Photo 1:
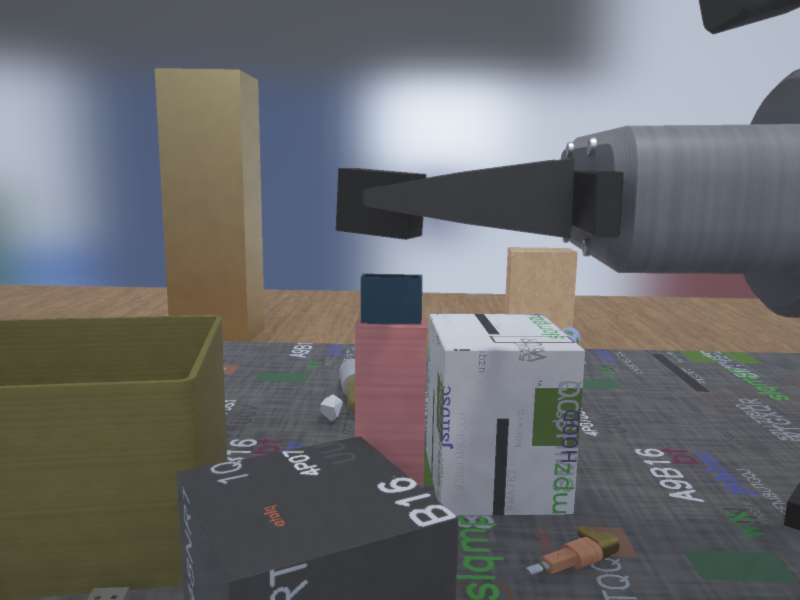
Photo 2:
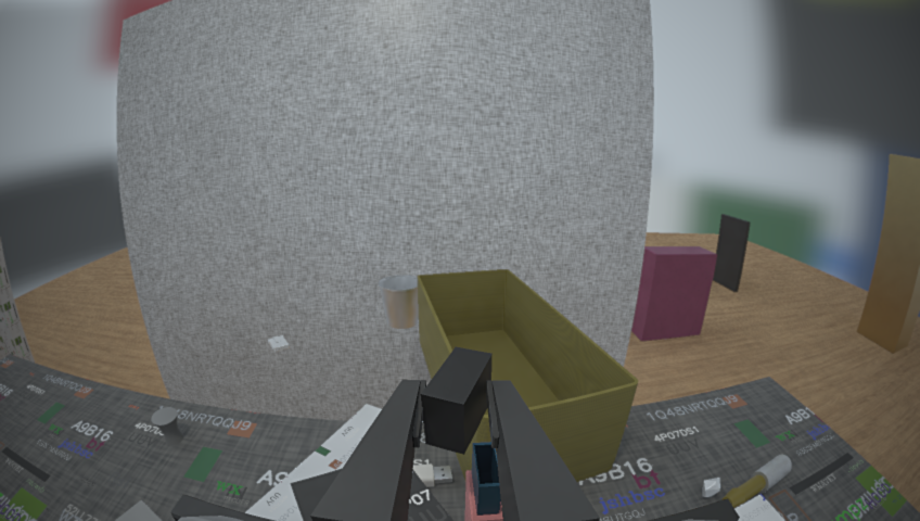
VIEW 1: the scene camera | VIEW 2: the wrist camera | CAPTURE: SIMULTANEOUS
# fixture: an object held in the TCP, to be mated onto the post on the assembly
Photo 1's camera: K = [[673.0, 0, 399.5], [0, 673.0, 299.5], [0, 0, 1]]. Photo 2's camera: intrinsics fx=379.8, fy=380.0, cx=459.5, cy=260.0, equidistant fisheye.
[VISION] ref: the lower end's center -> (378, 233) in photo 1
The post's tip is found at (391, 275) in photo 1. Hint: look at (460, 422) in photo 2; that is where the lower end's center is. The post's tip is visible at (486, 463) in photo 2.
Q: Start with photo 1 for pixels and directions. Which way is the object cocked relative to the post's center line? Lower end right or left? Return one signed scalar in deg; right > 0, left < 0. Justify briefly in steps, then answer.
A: Lower end at (378, 233)
10 mm back along its center line: (380, 200)
If it were straight, that would be at (379, 200)
The difference has a component of 1.7 px right
At about 3.32 px/mm, that's 1.7 / 3.32 = 0.5 mm
Its top leans asin(0.5 / 10) = 3° that way, so its lower end points left
Answer: -3
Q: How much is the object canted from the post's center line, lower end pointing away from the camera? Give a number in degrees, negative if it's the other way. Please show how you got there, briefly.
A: If it were straight, the object would be seen about 84° from end-on
It's seen about 82° from end-on
Its top leans 84 - 82 = 2° closer to the camera, so its lower end points farther from the camera
Answer: 2
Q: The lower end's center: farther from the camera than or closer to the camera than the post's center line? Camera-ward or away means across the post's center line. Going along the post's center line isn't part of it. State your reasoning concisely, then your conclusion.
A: Photo 1: lower end at (378, 233), post at (391, 275)
Photo 2: lower end at (460, 422), post at (486, 463)
Let g be the gap along the axis, d the offset away from photo 1's camera, and s the offset to the right in photo 1
s ≈ -4.2 mm
In photo 1 it looks 12.8 mm out along the axis: 0.99 g + 0.16 d = 12.8
In photo 2 it looks -8.6 mm across the axis (right is positive): 0.98 d + 0.2 s = -8.6
Solving: g = 14.2 mm, d = -7.9 mm
Answer: closer
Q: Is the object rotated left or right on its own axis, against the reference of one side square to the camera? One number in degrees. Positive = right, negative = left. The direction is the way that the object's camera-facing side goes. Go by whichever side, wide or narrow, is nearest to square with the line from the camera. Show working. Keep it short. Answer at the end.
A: Across its lower end, its midline runs from (344, 229) to (414, 238)
Square to the camera, that would run from (339, 231) to (417, 236)
So it's rolled about 27° left
Answer: -27
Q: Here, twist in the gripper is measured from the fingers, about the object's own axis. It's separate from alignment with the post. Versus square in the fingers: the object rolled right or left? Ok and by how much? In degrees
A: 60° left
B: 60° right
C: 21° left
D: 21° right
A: C
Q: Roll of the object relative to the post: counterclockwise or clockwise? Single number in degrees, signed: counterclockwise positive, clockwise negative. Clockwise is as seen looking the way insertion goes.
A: -24
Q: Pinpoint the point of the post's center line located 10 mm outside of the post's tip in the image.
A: (392, 244)
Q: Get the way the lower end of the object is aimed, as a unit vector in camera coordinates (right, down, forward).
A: [-0.07, 0.97, 0.23]
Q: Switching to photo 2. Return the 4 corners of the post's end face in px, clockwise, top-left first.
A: (472, 442), (494, 441), (503, 485), (478, 487)
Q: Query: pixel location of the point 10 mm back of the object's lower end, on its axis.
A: (459, 397)
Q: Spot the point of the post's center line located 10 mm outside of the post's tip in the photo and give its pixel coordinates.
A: (488, 440)
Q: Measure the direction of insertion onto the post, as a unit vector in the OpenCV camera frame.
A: [-0.01, 0.96, 0.28]
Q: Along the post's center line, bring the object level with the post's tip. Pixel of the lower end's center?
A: (459, 455)
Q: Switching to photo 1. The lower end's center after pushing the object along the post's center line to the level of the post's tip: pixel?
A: (378, 279)
